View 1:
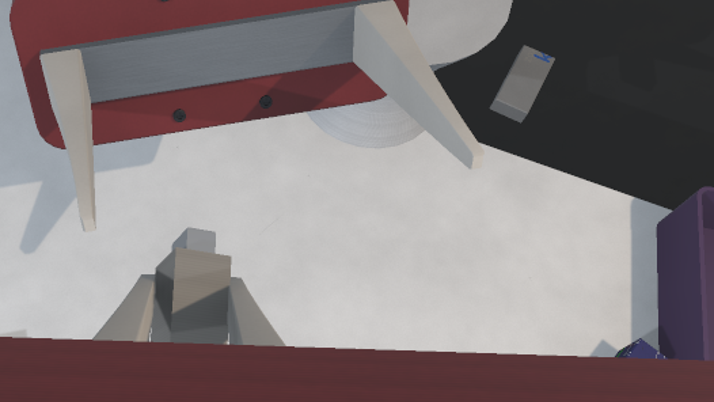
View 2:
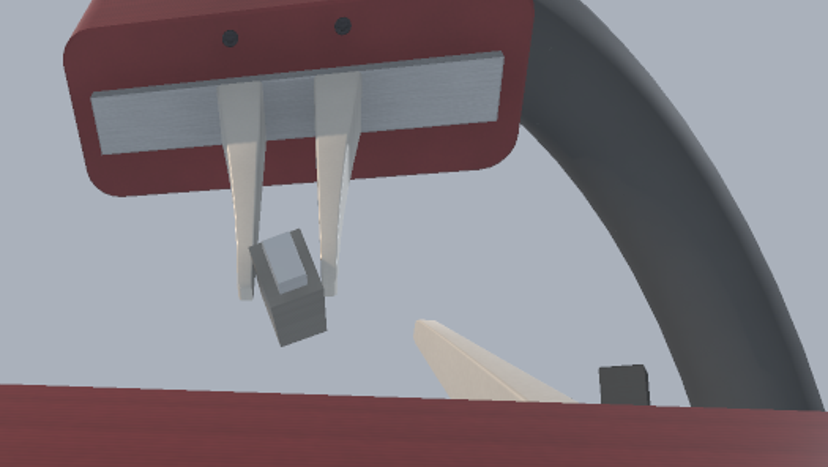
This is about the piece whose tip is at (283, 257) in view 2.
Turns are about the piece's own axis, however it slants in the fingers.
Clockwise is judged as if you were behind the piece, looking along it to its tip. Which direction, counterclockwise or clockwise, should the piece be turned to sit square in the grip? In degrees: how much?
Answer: 18 degrees counterclockwise

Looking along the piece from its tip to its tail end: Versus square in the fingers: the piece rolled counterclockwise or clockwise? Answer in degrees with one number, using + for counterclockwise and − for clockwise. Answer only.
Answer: 18

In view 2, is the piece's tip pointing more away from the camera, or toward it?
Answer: toward
